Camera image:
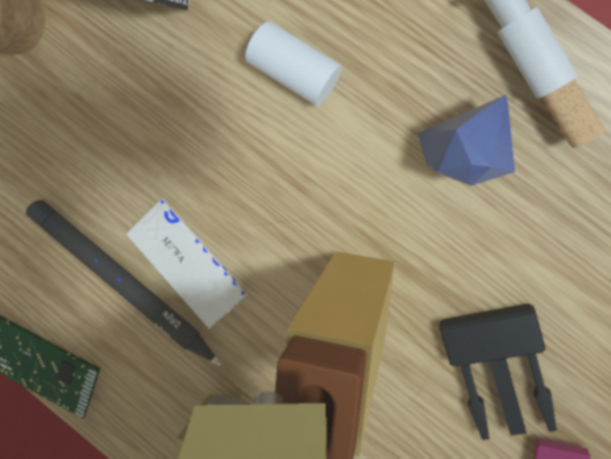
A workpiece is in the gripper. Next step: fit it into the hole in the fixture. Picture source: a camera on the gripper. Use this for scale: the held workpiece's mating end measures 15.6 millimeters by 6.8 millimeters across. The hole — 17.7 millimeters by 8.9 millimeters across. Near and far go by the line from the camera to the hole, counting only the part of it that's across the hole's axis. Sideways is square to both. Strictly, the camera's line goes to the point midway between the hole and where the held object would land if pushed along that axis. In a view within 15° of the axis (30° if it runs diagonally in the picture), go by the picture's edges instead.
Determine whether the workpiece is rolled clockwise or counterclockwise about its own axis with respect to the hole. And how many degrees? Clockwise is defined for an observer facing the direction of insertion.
Counterclockwise, 4 degrees
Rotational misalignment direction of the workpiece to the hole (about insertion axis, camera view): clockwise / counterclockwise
counterclockwise
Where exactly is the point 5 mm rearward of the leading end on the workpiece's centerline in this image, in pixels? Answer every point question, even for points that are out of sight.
(266, 437)
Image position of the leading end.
(269, 416)
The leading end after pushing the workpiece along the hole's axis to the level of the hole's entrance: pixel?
(276, 401)
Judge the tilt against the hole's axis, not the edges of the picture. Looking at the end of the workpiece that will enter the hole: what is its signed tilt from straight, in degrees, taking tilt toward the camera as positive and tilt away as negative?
9°
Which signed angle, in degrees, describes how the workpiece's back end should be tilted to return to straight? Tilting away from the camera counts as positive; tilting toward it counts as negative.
-9°
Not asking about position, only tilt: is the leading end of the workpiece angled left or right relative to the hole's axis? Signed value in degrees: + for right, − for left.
-17
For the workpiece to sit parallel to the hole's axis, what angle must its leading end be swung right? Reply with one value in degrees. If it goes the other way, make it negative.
17
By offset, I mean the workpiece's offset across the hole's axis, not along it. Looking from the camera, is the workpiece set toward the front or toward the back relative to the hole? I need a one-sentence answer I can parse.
It is set toward the front.
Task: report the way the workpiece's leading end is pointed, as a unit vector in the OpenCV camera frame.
[-0.02, -0.39, 0.92]
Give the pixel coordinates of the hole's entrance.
(312, 423)
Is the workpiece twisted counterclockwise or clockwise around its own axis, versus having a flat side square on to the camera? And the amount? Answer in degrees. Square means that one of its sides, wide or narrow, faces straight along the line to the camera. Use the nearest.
Counterclockwise, 9 degrees
